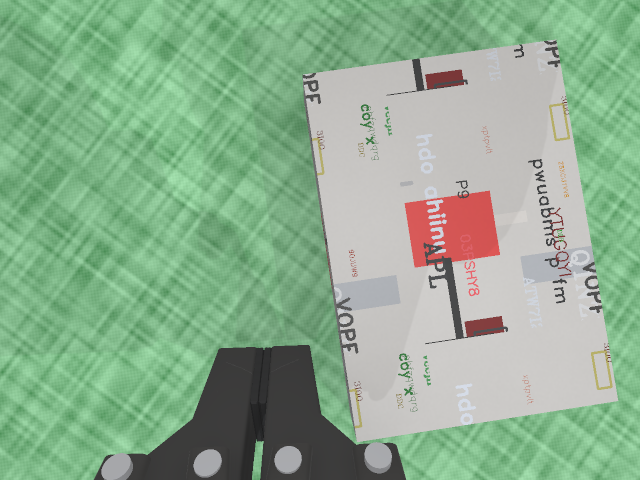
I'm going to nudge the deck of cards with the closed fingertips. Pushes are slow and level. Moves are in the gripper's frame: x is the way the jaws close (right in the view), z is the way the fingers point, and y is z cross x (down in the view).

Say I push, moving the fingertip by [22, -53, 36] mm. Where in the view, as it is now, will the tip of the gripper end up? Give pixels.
[349, 97]

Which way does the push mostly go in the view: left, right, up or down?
up

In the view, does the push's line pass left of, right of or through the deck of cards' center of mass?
Left of it

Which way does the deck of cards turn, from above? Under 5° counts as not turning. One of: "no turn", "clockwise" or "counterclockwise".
clockwise
